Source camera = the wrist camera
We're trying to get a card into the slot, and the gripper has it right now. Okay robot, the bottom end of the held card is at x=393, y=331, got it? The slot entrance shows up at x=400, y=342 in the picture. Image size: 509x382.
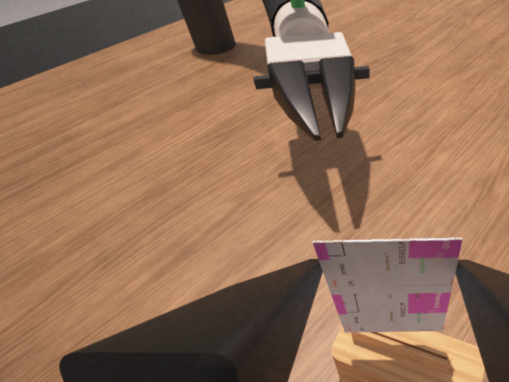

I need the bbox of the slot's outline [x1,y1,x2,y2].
[357, 325, 446, 359]
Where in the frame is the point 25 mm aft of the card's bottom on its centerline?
x=392, y=312
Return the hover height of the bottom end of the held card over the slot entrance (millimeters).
9.7
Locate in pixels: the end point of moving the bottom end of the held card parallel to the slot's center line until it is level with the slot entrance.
x=393, y=339
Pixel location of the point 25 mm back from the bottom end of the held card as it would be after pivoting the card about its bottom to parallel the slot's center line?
x=393, y=307
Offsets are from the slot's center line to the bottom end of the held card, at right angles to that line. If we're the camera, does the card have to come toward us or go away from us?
toward us
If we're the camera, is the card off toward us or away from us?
away from us
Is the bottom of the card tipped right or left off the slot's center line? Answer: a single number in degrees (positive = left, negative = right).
-1.2
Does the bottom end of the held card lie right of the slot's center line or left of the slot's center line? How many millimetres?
4.0 mm left
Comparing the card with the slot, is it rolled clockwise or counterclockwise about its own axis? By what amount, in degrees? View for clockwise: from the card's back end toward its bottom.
21.6° counterclockwise
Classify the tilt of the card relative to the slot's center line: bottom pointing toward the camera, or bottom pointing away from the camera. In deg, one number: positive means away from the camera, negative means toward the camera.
5.5
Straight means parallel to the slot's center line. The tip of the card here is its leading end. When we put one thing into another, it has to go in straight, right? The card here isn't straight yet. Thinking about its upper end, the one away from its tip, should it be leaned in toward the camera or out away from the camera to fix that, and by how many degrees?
Out away from the camera, 5.5 degrees.
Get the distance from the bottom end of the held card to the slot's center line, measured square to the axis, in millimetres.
4.3
